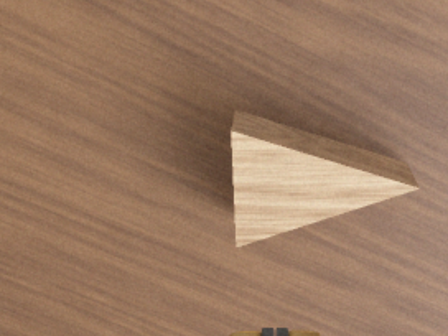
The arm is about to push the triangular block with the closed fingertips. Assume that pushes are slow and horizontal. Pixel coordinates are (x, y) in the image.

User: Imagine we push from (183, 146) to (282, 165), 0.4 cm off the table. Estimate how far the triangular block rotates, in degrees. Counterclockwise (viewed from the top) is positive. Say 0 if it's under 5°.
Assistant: 0
